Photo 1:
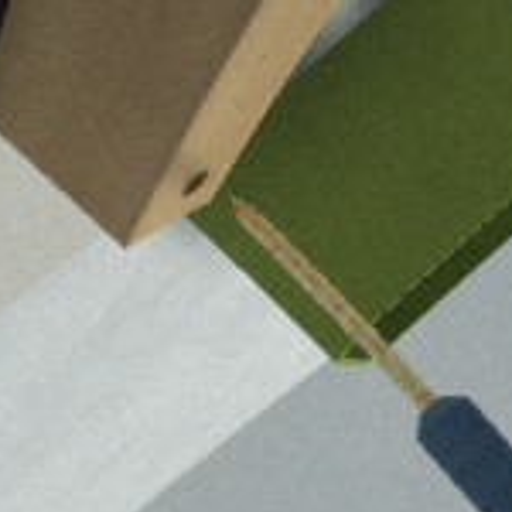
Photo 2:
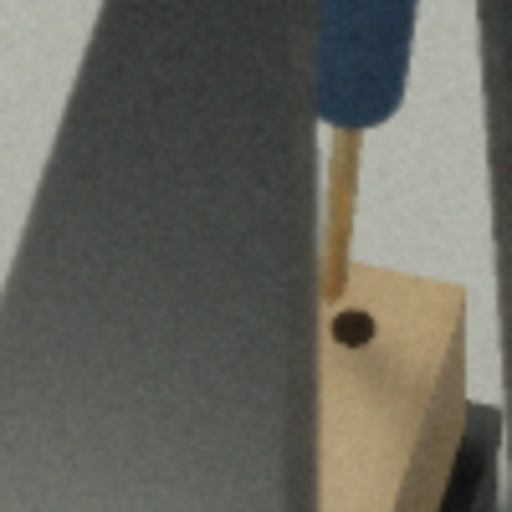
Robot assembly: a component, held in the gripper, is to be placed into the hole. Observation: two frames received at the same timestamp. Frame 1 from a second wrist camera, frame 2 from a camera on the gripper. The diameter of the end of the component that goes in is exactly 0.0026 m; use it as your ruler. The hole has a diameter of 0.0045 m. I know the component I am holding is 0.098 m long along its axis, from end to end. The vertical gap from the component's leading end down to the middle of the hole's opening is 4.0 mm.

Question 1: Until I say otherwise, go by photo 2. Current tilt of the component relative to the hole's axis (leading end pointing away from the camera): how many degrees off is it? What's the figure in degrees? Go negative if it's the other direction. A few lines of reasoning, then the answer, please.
Leading end at (330, 304)
30 mm back along its center line: (346, 144)
If it were straight, that would be at (310, 102)
The difference has a component of 41.0 px closer to the camera
At about 9.56 px/mm, that's 41.0 / 9.56 = 4.3 mm
Its rear end leans asin(4.3 / 30) = 8° that way, so its leading end points farther from the camera
Answer: 8
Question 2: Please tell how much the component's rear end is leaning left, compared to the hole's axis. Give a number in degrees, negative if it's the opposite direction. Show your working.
Leading end at (330, 304)
30 mm back along its center line: (346, 144)
If it were straight, that would be at (310, 102)
The difference has a component of 31.9 px right
At about 12.55 px/mm, that's 31.9 / 12.55 = 2.5 mm
Its rear end leans asin(2.5 / 30) = 5° that way, so its leading end points left
Answer: -5
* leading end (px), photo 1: (228, 197)
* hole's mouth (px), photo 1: (195, 183)
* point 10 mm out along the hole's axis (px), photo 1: (251, 236)
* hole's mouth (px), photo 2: (353, 327)
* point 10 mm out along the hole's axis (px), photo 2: (348, 270)
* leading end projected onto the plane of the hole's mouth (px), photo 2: (333, 326)
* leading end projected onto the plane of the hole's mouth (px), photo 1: (206, 176)
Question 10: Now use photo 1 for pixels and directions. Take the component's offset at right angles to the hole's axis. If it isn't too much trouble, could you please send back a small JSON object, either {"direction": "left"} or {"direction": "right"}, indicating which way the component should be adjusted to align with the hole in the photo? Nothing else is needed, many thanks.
{"direction": "left"}
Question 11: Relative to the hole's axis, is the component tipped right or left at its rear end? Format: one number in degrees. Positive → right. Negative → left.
-1
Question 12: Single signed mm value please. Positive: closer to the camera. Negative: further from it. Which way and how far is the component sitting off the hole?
-1.1
